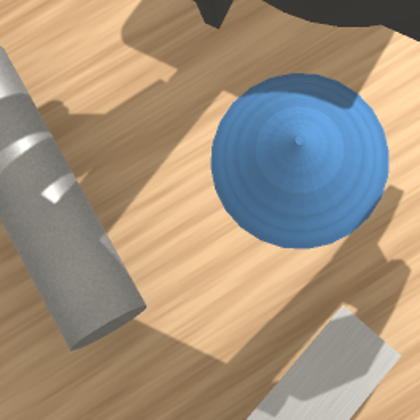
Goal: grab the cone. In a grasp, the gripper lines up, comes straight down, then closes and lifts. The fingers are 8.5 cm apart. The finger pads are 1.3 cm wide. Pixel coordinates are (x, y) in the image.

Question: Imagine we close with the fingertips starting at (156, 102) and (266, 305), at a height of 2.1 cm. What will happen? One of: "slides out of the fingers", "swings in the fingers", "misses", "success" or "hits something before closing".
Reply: misses
